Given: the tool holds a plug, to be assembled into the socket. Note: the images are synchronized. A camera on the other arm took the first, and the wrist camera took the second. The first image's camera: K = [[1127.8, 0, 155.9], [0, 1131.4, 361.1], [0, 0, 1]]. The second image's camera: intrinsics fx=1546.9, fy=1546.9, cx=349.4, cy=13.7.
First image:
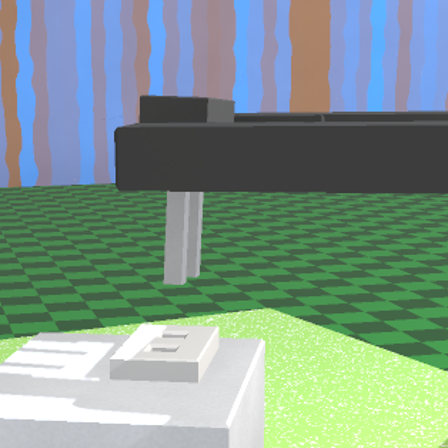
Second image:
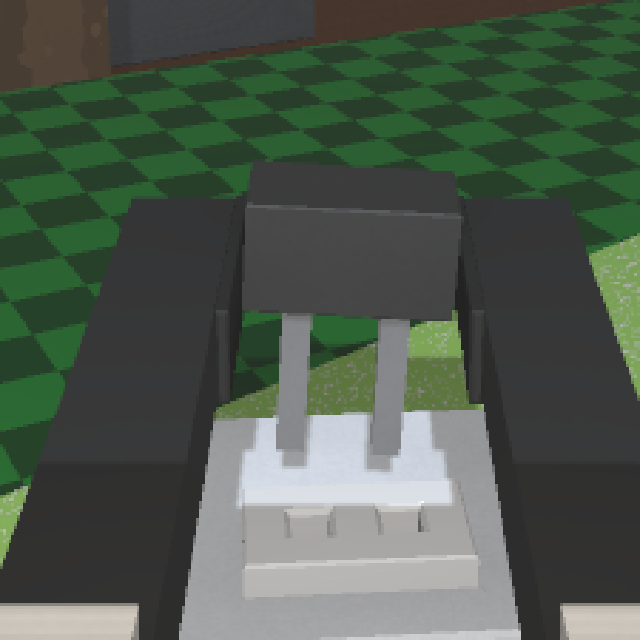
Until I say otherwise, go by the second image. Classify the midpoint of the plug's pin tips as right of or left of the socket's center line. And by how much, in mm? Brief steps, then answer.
Tip at (337,445), socket at (355,520)
Gap along the axis ≈ 13.5 mm
Pushed straight in, it lands at (337,537)
Its miss has a component of 18.1 px left
Scale that way ≈ 7.7 px/mm
Offset = 18.1 / 7.7 = 2.4 mm
So: left, 2.4 mm
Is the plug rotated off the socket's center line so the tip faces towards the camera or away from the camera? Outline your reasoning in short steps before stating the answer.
If it were straight, the plug would be seen about 59° from end-on
It's seen about 56° from end-on
Its upper end leans 59 - 56 = 3° towards the camera, so its tip points away from the camera
So: away
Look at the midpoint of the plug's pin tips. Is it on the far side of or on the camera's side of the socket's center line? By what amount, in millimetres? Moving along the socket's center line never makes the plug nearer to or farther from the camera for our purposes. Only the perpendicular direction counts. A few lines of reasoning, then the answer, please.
The second image: tip at (337,445), socket at (355,520)
The first image: tip at (182,279), socket at (167,340)
Let g be the gap along the axis, d the offset away from the second image's camera, and s the offset to the right in the second image
s ≈ -2.3 mm
In the second image it looks 9.0 mm out along the axis: 0.83 g + 0.56 d = 9.0
In the first image it looks 3.1 mm across the axis (right is positive): -0.97 d + 0.26 s = 3.1
Solving: g = 13.4 mm, d = -3.8 mm
So: camera's side, 3.8 mm
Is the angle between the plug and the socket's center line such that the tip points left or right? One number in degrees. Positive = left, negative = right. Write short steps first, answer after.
Tip at (337,445)
30 mm back along its center line: (351,229)
If it were straight, that would be at (337,225)
The difference has a component of 13.9 px right
At about 8.29 px/mm, that's 13.9 / 8.29 = 1.7 mm
Its upper end leans asin(1.7 / 30) = 3° that way, so its tip points left
So: +3
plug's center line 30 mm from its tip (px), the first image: (188,127)
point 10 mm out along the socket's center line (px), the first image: (166,293)
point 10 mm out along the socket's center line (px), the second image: (356,452)
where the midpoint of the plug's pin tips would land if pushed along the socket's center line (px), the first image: (182,344)
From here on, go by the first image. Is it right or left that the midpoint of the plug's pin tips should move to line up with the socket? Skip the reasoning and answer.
left
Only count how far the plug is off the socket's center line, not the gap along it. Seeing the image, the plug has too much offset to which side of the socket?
The right
